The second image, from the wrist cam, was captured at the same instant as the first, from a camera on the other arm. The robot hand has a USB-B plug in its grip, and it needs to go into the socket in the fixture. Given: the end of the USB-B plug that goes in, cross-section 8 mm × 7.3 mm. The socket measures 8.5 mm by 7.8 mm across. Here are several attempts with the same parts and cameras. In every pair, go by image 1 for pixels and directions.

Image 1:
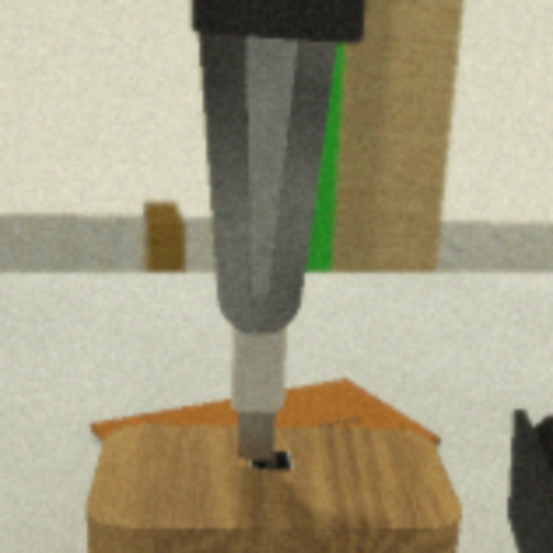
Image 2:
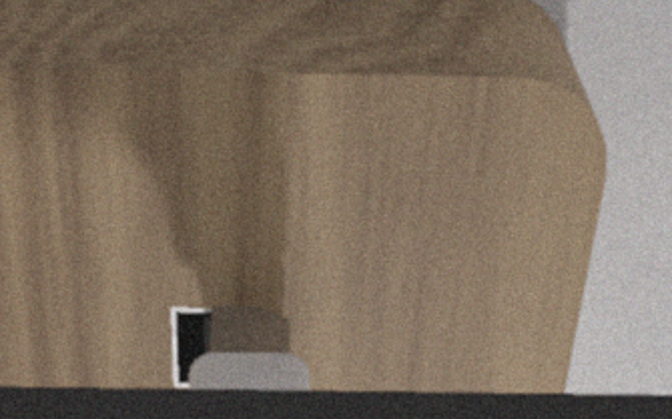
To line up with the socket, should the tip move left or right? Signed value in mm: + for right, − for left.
3.4
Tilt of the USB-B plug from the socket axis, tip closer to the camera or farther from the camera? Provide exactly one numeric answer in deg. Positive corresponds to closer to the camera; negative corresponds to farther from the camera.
-2
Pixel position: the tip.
(255, 452)
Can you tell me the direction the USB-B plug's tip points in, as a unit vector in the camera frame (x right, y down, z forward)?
[-0.07, 0.91, 0.42]

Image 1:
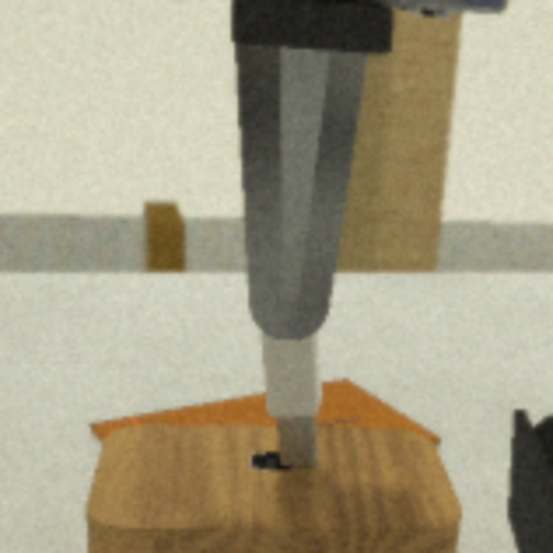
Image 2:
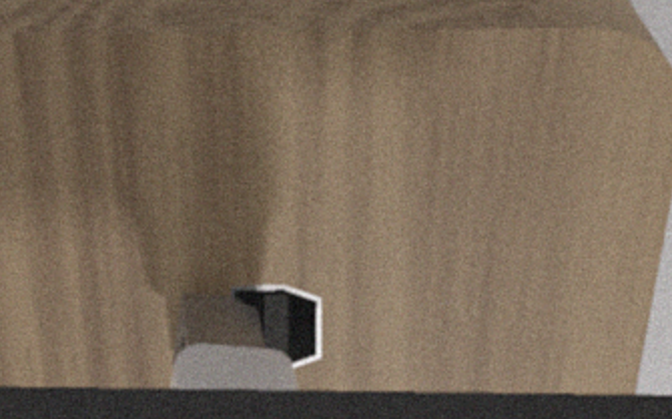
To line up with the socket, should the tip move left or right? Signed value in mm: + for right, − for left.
-5.8
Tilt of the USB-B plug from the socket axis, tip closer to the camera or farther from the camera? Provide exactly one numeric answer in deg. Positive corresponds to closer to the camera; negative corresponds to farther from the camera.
2
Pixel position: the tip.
(298, 459)
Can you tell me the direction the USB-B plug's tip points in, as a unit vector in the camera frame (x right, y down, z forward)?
[0.04, 0.93, 0.36]
